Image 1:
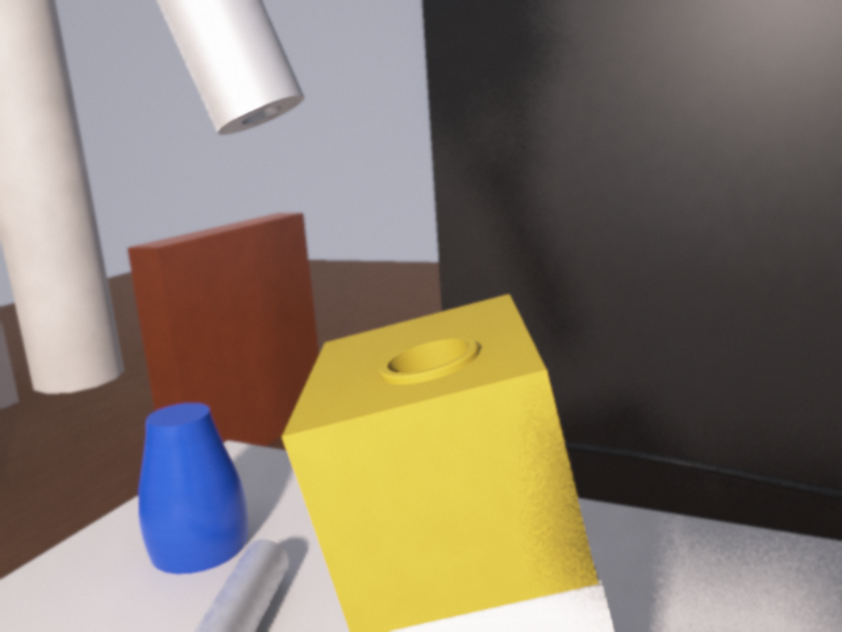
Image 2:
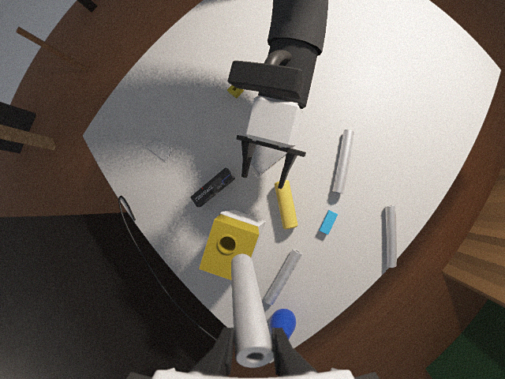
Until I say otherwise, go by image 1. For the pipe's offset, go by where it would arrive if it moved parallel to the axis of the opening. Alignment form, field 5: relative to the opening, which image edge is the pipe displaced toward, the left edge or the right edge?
Left edge

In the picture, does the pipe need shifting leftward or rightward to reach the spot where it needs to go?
It needs shifting rightward.

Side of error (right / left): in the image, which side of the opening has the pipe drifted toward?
Left

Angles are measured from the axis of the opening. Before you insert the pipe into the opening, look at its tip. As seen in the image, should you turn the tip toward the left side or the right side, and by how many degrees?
The left side, 7 degrees

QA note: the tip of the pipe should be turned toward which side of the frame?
Left

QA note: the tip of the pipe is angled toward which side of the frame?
Right

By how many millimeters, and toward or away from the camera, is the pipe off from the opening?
3 mm toward the camera.

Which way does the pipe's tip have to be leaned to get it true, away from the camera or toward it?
Away

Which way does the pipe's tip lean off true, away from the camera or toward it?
Toward

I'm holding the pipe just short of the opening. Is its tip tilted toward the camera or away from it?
Toward the camera.
